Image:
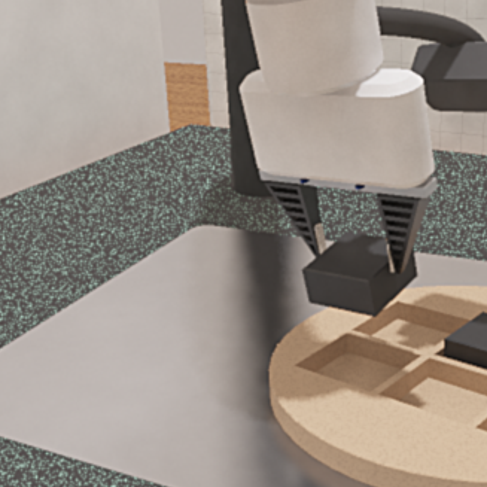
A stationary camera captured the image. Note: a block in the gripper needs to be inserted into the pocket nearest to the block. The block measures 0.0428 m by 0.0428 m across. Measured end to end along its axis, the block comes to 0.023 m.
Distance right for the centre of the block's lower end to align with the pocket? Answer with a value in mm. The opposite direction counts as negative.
-3
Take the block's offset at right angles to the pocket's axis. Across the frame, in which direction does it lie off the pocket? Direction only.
right
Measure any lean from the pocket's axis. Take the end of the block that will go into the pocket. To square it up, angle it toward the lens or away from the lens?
Toward the lens
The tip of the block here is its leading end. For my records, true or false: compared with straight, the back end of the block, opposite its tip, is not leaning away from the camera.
True
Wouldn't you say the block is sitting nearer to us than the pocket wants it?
No
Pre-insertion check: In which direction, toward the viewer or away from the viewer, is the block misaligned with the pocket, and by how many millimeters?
Away from the viewer, 5 mm
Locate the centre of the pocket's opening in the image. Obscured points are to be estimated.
[357, 360]
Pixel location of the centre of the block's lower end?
[363, 290]
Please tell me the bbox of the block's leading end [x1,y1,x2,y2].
[311, 266, 415, 317]
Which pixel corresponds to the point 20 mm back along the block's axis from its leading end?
[357, 259]
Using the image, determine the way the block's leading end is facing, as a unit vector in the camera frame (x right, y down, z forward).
[0.25, 0.83, 0.49]
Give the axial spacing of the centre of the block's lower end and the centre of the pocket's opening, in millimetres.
41 mm
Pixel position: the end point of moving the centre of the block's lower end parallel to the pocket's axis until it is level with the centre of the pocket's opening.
[363, 356]
